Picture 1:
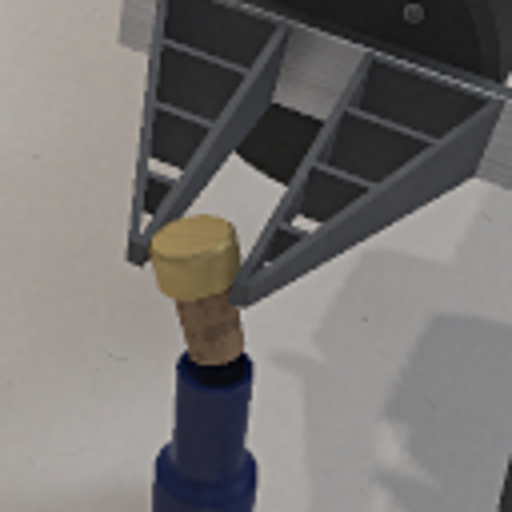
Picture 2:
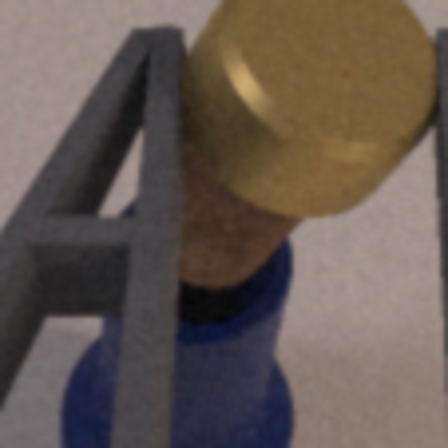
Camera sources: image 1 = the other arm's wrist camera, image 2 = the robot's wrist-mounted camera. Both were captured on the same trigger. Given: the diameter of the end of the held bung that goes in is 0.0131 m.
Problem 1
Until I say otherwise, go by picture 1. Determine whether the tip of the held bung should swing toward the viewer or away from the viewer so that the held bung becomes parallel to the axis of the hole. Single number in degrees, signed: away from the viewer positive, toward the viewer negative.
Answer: 7

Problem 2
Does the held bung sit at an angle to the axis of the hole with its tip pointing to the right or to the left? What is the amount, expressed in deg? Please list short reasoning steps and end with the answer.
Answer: Tip at (217, 348)
20 mm back along its center line: (199, 271)
If it were straight, that would be at (223, 276)
The difference has a component of 25.1 px to the left
At about 4.83 px/mm, that's 25.1 / 4.83 = 5.2 mm
Its back end leans asin(5.2 / 20) = 15° that way, so its tip points to the right
Answer: 15 degrees right

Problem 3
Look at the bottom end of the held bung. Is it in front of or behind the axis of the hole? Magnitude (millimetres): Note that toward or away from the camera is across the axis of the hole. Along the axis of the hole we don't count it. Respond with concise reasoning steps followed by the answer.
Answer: Picture 1: tip at (217, 348), hole at (215, 366)
Picture 2: tip at (203, 222), hole at (199, 255)
Let g be the gap along the axis, d the offset away from picture 1's camera, and s the offset to the right in picture 1
s ≈ -0.1 mm
In picture 1 it looks 3.8 mm out along the axis: 0.74 g + 0.67 d = 3.8
In picture 2 it looks 2.9 mm out along the axis: 0.5 g - 0.8 d - 0.33 s = 2.9
Solving: g = 5.4 mm, d = -0.2 mm
Answer: 0.2 mm in front
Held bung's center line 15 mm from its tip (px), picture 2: (268, 138)
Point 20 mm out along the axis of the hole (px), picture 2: (216, 132)
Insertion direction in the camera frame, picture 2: [-0.12, 0.59, 0.80]
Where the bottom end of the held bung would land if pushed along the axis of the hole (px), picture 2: (199, 253)
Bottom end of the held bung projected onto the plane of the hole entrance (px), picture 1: (215, 366)
